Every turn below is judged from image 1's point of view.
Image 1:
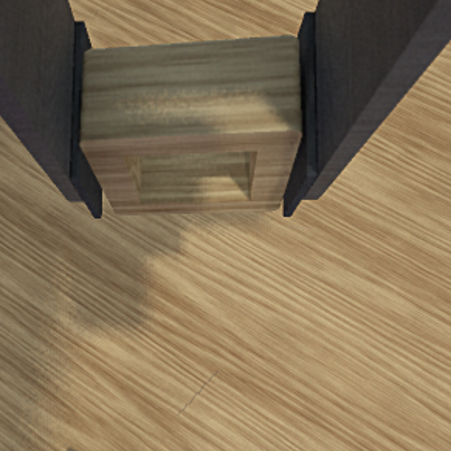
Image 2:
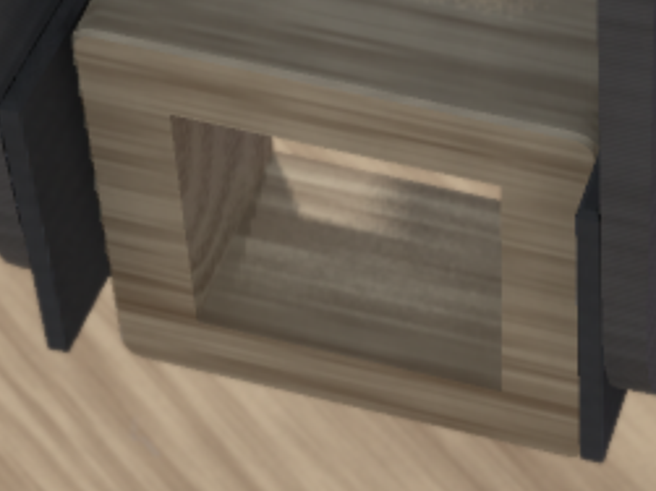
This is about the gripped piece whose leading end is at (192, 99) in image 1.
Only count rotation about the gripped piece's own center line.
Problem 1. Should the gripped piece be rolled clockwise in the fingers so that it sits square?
Yes
